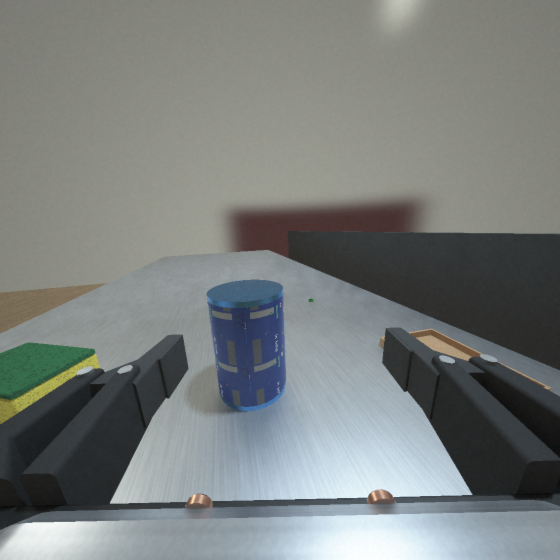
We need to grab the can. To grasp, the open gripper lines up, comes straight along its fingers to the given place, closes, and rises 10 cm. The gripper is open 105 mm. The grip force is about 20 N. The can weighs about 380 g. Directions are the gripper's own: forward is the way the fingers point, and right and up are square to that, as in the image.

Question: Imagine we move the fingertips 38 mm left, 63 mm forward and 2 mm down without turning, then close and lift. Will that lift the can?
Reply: No.

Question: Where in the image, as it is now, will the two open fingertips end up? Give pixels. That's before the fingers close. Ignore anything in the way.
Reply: [175, 310] and [300, 306]

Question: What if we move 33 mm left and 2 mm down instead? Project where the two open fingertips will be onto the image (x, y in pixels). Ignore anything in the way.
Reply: [125, 356] and [321, 350]

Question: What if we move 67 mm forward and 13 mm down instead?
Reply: [222, 319] and [343, 315]

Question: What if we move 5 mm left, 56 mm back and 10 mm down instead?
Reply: [80, 504] and [463, 495]

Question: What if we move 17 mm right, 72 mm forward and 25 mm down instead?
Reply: [244, 328] and [360, 324]
